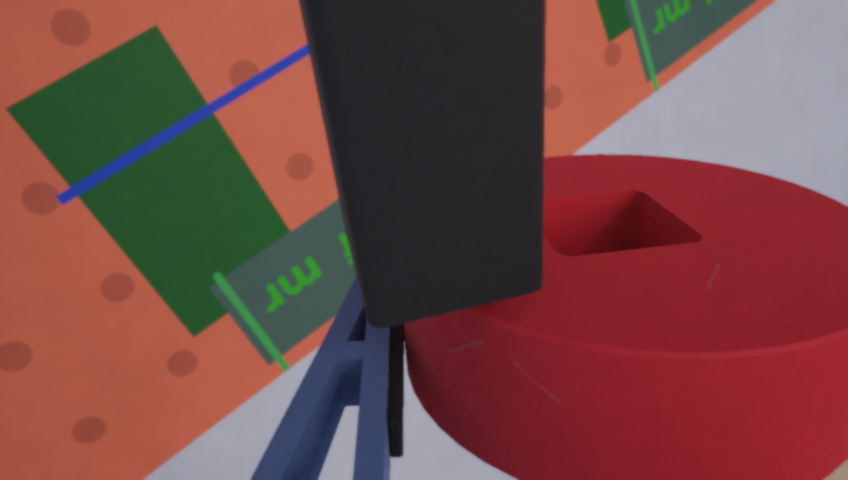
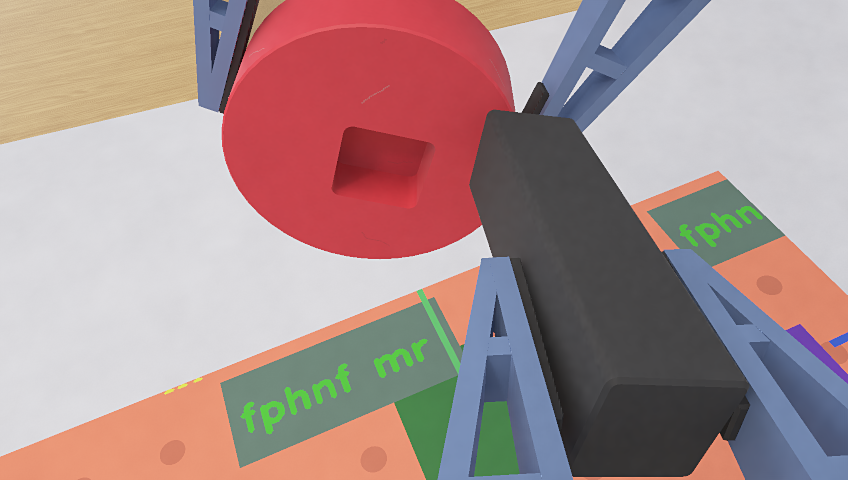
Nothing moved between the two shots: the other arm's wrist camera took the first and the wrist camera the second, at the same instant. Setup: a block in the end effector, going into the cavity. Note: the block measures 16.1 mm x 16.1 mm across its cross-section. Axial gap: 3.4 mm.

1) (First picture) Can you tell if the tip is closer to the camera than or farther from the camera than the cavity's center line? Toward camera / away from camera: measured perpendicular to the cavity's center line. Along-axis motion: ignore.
Closer
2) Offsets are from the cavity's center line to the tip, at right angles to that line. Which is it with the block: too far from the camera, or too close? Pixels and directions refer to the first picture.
Too close to the camera, 19.0 mm.
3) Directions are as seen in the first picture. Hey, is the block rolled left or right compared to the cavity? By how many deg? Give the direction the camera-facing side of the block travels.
3.8° right
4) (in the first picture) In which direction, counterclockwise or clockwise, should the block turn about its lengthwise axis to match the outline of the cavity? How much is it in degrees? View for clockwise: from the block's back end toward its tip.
3.8° clockwise
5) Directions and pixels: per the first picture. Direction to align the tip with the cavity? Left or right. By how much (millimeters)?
17.7 mm right
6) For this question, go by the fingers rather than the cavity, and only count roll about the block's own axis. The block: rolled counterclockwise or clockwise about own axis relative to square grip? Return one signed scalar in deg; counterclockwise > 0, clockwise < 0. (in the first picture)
-10.9
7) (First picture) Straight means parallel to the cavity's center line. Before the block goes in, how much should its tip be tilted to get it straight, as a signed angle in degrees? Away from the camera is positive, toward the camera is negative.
-11.7°
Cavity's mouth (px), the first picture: (604, 219)
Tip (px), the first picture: (437, 261)
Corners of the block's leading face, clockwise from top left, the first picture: (350, 235), (487, 205), (539, 291), (375, 330)
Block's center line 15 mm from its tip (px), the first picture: (423, 121)
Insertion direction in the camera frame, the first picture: [0.05, 0.91, 0.41]
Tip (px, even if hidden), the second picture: (520, 153)
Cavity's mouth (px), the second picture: (382, 169)
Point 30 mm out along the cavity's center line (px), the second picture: (373, 293)
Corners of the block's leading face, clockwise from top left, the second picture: (489, 110), (572, 120), (548, 193), (470, 186)
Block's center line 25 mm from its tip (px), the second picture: (560, 236)
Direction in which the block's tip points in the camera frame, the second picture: [-0.12, -0.59, 0.80]
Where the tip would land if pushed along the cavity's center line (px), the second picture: (518, 142)
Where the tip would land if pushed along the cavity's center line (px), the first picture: (439, 291)
